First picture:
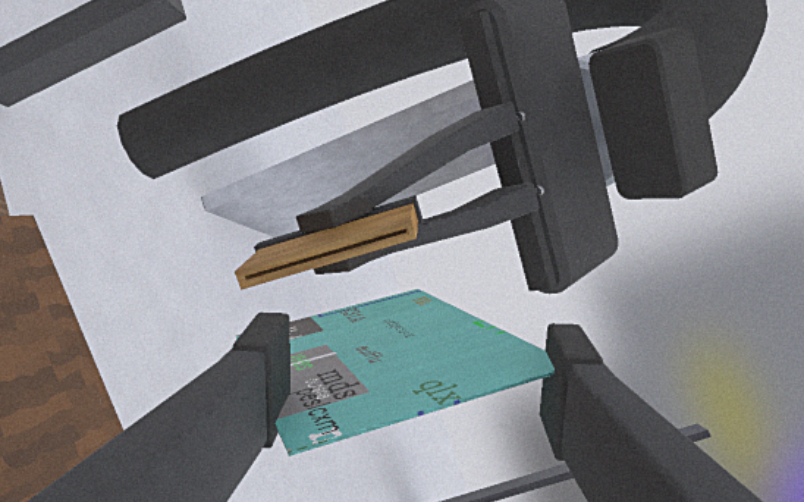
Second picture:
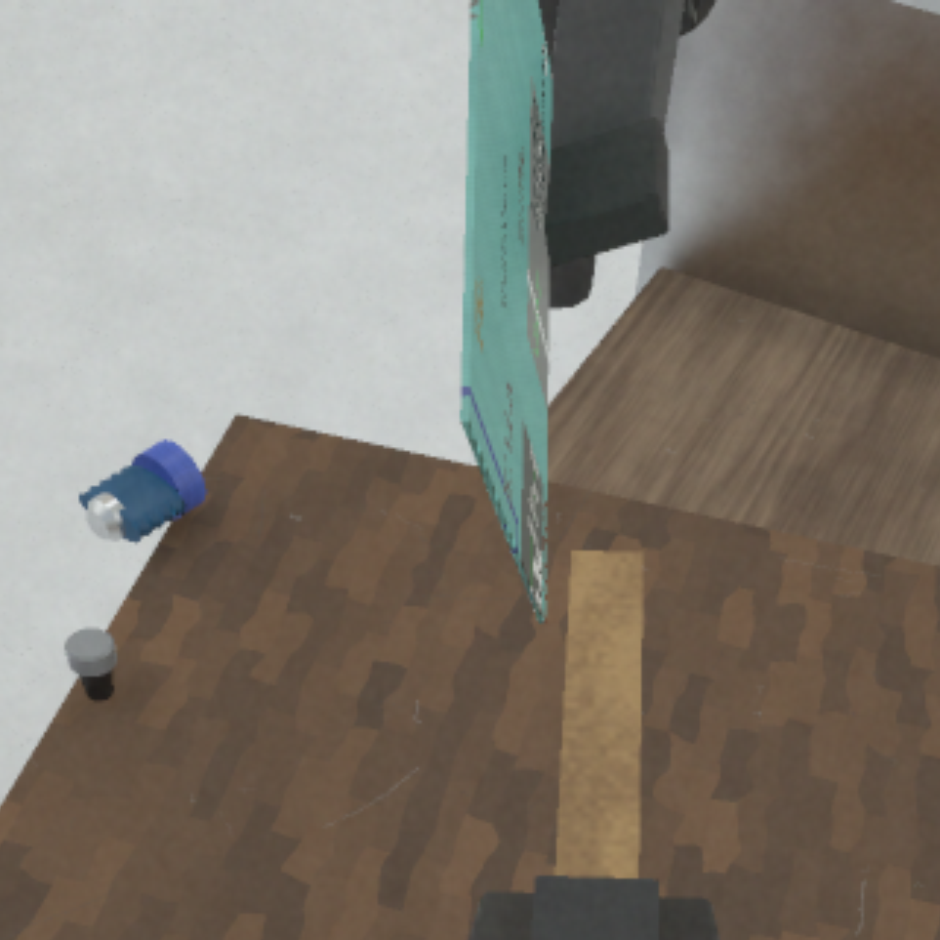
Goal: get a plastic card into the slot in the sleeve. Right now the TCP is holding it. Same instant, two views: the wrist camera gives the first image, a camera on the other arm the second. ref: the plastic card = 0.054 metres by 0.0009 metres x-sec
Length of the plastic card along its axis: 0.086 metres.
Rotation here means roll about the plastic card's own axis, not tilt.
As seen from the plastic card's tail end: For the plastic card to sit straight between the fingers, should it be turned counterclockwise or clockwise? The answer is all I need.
Clockwise

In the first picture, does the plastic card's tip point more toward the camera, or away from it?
Away

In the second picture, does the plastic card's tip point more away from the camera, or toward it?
Toward
